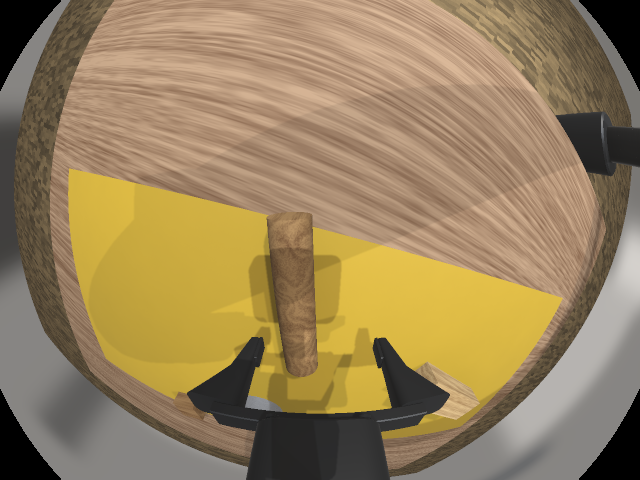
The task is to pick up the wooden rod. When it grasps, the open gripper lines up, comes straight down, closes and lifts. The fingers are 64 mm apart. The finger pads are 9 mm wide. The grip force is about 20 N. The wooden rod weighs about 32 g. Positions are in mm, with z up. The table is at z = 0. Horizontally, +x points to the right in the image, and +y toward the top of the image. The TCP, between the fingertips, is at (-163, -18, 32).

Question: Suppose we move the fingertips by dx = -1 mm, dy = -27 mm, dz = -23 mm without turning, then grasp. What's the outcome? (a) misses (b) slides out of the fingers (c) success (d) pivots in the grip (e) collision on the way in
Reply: c

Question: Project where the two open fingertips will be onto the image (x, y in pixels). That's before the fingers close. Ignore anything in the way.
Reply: (274, 347) and (361, 347)

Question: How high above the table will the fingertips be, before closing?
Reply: 9 mm
